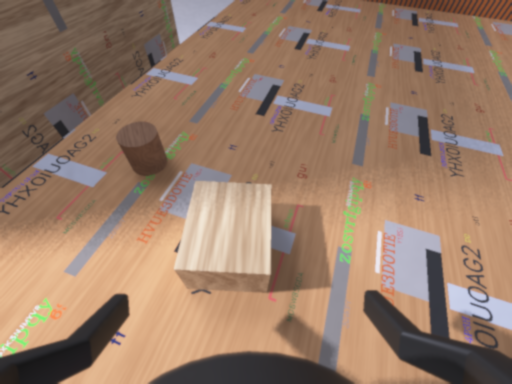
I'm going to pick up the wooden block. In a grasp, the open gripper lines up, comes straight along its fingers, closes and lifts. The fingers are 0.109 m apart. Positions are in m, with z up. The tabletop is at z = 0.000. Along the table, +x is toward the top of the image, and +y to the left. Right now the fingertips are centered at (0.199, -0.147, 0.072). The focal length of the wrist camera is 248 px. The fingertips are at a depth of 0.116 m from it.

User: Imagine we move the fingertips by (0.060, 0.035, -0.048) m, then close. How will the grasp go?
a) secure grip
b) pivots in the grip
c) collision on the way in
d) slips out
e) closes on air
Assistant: a

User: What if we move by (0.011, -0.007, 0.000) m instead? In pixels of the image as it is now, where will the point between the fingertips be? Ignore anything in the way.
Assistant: (263, 280)

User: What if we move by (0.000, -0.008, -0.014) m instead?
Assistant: (263, 310)

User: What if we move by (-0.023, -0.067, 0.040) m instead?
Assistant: (480, 358)
